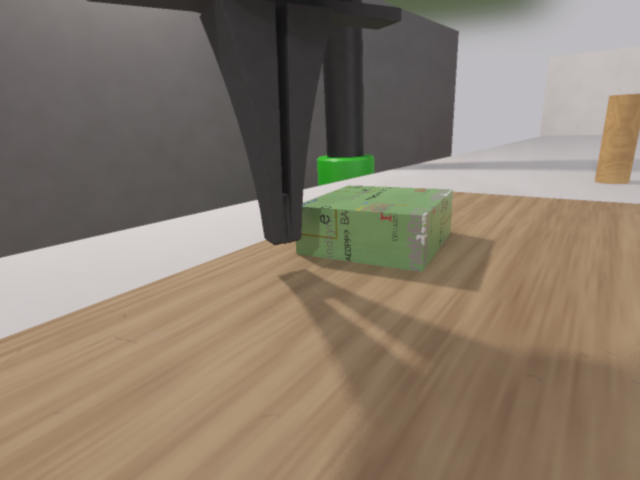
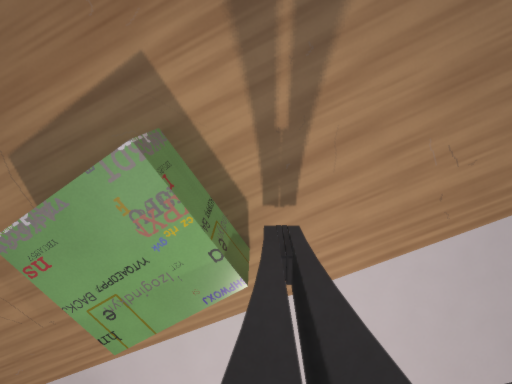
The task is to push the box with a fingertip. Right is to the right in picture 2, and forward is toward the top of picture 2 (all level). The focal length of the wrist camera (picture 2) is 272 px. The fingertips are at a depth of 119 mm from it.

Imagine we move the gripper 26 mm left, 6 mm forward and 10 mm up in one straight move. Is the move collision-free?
No

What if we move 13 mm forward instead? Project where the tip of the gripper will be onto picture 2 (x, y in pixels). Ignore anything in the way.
(281, 210)
